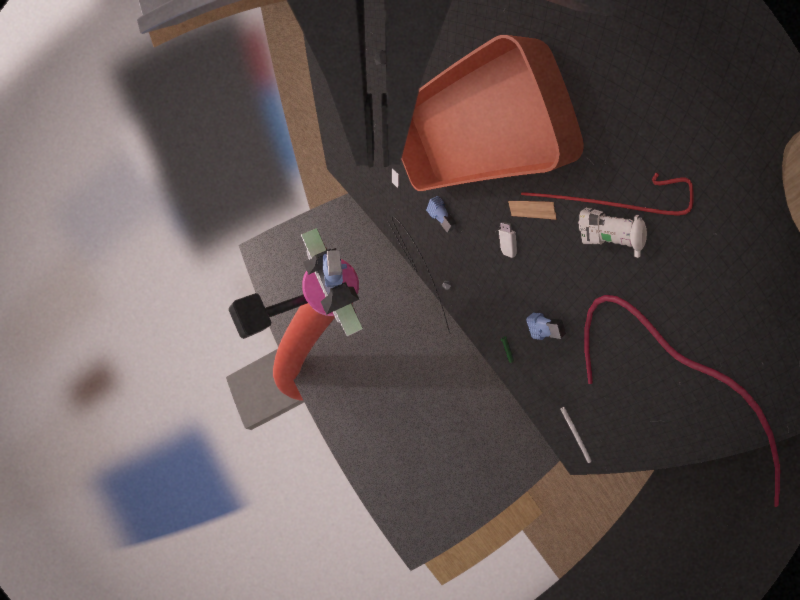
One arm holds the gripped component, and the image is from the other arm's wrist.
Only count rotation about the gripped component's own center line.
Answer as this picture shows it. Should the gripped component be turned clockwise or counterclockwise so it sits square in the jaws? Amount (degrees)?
Counterclockwise, 19°
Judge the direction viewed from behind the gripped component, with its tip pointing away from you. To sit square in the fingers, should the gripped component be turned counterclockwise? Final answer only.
No
